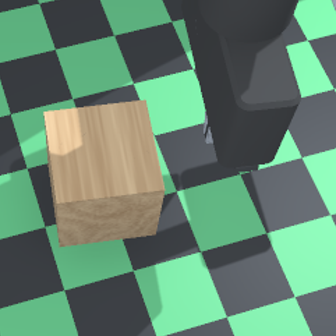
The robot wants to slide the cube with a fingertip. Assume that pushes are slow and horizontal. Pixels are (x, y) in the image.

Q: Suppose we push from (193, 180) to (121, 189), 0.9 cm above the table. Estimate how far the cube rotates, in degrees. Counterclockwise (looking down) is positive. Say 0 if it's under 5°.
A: 0
